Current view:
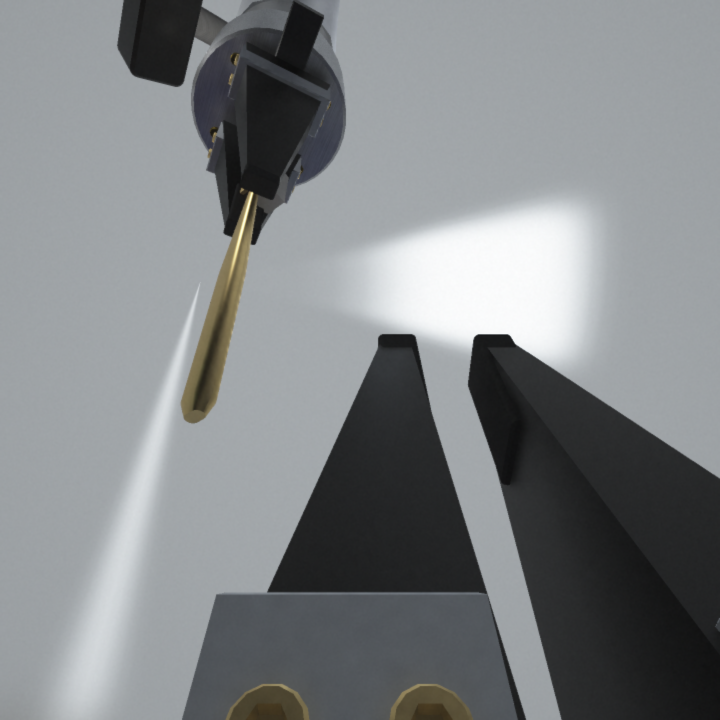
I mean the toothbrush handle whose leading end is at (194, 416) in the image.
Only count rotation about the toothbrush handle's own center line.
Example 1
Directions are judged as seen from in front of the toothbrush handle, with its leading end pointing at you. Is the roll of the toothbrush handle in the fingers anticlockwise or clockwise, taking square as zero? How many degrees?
28 deg clockwise
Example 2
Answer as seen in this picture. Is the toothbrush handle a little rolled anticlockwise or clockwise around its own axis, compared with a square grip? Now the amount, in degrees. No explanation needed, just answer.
28 deg clockwise
